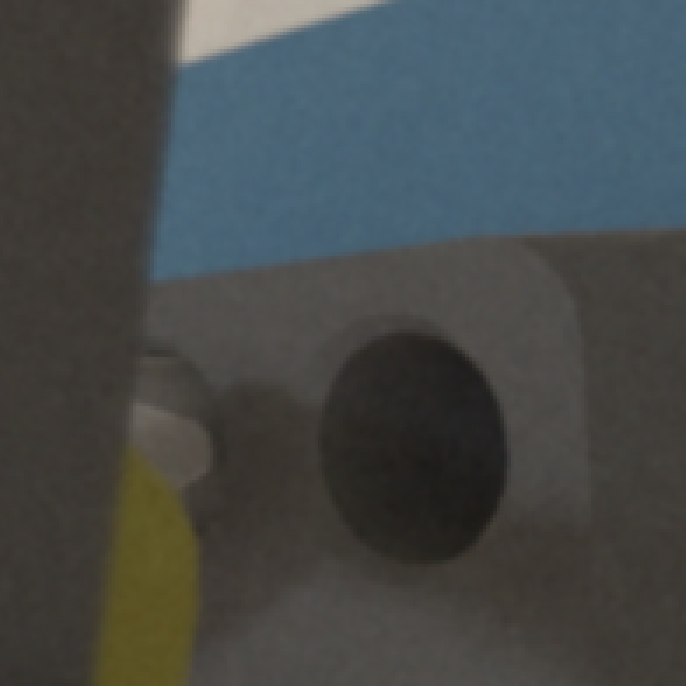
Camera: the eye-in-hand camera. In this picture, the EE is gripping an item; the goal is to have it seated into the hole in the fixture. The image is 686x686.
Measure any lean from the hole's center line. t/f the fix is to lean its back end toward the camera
true
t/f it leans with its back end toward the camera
false
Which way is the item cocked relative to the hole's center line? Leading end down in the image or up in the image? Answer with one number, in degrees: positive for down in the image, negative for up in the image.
-4
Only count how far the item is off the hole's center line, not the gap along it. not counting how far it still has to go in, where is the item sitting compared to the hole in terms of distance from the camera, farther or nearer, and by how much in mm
farther, 7.3 mm
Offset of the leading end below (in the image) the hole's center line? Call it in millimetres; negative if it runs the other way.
-1.2
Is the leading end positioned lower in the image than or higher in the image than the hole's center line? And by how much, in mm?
higher, 1.2 mm
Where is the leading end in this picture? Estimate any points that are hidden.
(194, 447)
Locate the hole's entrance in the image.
(390, 449)
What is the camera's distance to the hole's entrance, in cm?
19.4 cm
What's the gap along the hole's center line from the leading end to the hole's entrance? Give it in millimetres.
13.5 mm
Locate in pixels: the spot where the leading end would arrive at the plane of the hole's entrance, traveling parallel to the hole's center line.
(327, 440)
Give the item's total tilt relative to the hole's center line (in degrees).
5°
